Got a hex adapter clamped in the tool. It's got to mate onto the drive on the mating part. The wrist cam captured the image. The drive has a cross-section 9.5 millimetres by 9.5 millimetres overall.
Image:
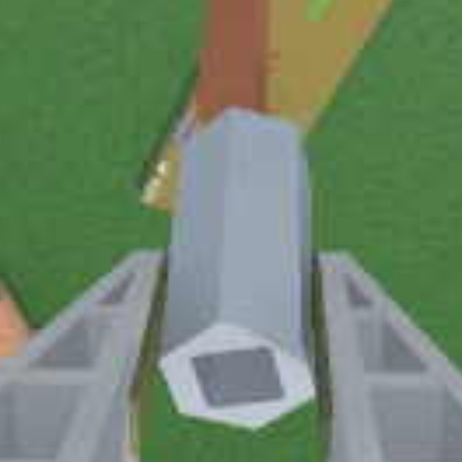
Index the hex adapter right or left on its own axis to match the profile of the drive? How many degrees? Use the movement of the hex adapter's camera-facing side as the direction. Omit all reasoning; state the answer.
0.0°
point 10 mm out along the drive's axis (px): (230, 158)

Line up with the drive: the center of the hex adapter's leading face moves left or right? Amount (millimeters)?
left, 2.5 mm

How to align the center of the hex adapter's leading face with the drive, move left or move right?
left
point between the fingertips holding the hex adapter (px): (241, 275)
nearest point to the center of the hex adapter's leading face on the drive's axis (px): (230, 158)
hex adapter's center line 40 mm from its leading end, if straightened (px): (239, 359)
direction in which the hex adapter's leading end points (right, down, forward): [0.01, -0.69, 0.72]
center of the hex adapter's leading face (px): (246, 159)
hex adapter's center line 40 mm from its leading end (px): (239, 357)
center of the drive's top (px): (232, 119)
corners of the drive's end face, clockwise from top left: (195, 99), (255, 88), (268, 138), (209, 148)
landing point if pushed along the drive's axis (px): (248, 120)
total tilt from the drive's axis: 0.3°
